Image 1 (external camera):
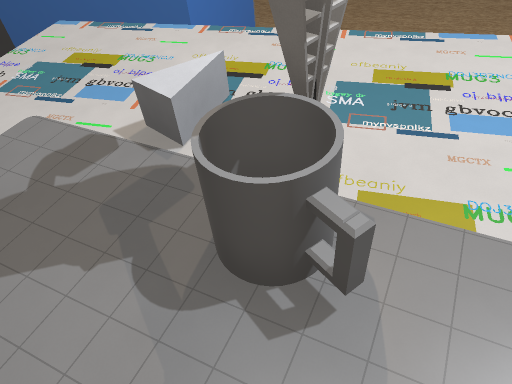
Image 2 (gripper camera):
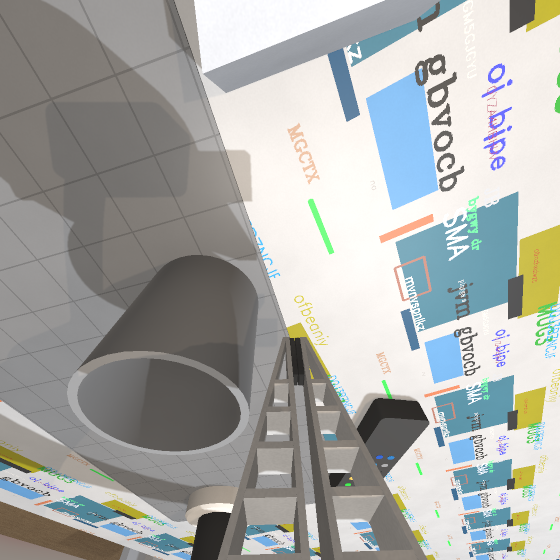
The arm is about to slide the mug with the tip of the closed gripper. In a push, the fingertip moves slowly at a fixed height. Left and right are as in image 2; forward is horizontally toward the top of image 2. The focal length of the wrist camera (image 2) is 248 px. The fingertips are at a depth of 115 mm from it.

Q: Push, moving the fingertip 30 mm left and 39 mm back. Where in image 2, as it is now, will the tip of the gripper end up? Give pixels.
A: (236, 395)

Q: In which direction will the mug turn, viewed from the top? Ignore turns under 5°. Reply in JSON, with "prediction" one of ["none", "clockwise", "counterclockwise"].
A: {"prediction": "clockwise"}

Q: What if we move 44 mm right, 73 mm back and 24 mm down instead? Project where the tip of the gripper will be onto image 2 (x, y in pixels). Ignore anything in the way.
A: (351, 391)

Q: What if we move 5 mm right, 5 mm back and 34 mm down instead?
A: (299, 306)

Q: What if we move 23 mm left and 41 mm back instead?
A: (251, 397)

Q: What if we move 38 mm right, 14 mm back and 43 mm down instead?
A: (346, 308)
